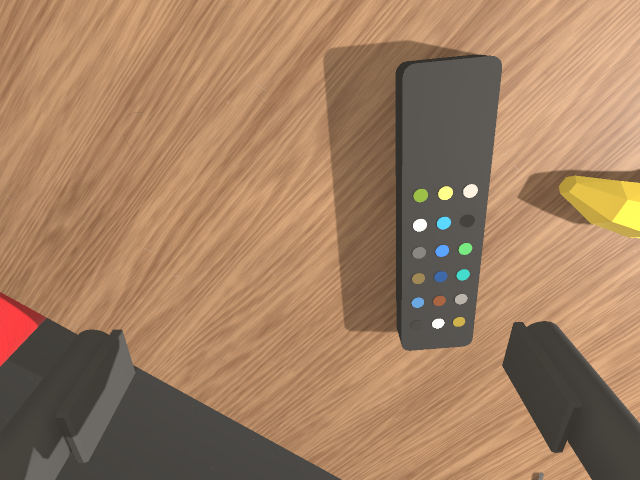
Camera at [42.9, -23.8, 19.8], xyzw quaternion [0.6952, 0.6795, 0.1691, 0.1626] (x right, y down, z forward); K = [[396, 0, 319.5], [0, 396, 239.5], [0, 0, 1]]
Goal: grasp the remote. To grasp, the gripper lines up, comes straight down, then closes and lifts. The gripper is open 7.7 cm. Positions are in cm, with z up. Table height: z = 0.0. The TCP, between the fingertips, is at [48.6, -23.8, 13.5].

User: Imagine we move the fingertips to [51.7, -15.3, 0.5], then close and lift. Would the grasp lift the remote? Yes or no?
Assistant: No
